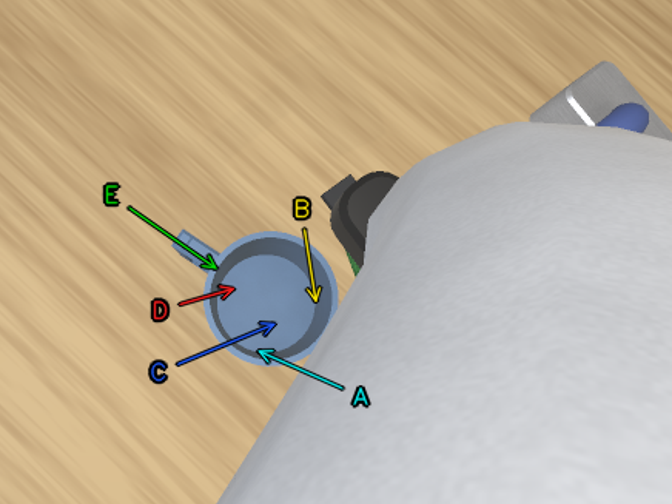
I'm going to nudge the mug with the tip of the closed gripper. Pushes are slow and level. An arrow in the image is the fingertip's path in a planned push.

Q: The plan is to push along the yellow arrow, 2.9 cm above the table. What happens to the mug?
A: It slides, and turns clockwise by about 45° (seen from above).
